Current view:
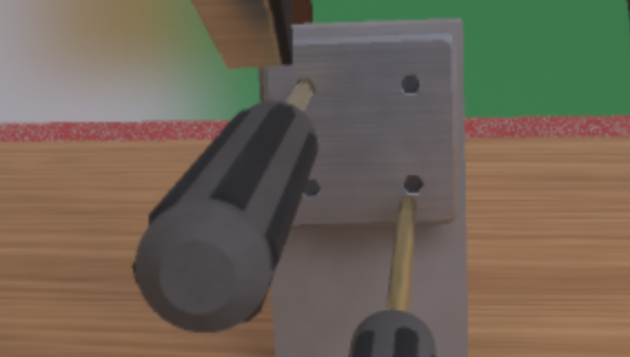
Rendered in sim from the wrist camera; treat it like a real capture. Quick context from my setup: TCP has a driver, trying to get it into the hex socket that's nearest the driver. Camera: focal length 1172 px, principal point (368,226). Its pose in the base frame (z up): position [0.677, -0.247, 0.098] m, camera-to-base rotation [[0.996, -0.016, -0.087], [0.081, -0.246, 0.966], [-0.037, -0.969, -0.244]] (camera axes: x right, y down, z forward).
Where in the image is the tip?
(408,203)

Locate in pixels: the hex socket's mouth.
(413,185)

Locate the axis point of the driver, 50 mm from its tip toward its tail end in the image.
(398,297)

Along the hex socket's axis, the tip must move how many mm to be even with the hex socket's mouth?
Can't tell exactly from nearly end-on: about 0 to 22 mm. A side view would settle it.

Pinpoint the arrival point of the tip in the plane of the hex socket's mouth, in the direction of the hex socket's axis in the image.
(407,199)

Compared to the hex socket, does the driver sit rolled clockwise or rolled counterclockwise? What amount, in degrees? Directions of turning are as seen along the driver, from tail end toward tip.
Can't tell exactly from this view: probably between 18° clockwise and 12° counterclockwise. I'd look again from closer, or from another side.

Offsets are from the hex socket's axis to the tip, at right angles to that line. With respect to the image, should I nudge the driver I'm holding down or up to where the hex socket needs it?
up

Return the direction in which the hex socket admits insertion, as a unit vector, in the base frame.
[-0.06, 1.00, 0.00]

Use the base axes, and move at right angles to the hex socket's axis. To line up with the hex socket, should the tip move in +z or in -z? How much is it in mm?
+z, 3 mm

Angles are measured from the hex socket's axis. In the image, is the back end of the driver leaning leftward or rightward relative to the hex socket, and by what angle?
Leftward, 2°

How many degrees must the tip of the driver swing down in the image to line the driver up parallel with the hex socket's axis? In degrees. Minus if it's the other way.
6

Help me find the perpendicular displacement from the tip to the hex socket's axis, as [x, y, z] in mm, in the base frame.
[1.2, 0.1, 3.1]

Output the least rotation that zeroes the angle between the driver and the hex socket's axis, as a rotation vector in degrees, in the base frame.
[-6, 0, 3]
